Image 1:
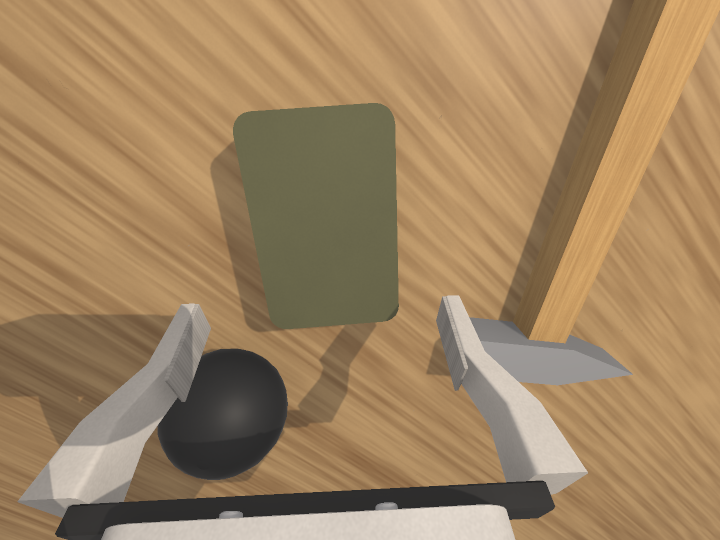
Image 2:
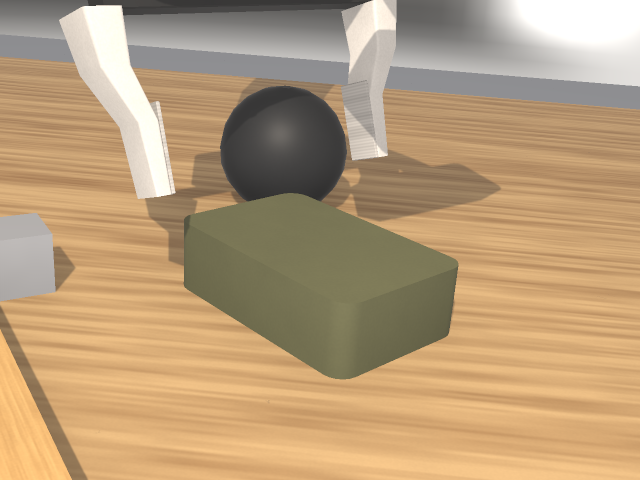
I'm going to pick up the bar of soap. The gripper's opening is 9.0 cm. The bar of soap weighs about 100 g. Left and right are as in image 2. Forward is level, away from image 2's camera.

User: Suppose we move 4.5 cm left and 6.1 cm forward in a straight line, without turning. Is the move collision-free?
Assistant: No
